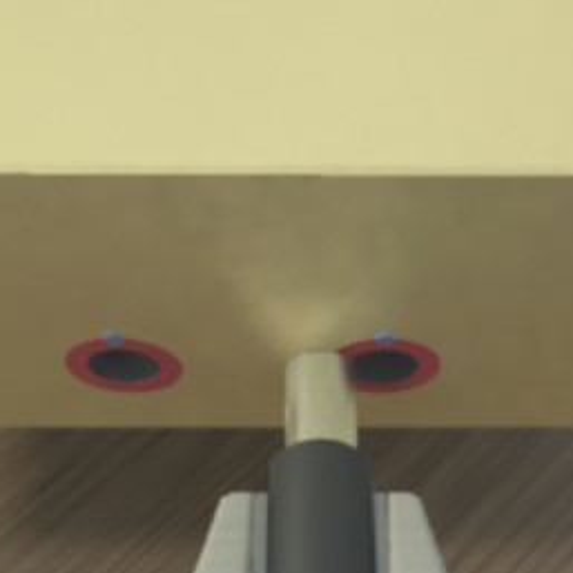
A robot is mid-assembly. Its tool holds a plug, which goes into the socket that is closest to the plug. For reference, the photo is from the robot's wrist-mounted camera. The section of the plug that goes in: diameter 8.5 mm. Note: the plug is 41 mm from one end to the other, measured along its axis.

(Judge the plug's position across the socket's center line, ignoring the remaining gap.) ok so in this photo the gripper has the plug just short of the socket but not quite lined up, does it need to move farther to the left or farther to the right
farther to the right

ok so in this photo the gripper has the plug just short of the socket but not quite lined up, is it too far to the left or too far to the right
too far to the left

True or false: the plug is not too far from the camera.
True

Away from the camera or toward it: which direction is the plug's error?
Toward the camera.

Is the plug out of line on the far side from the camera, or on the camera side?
On the camera side, 2.3 mm.
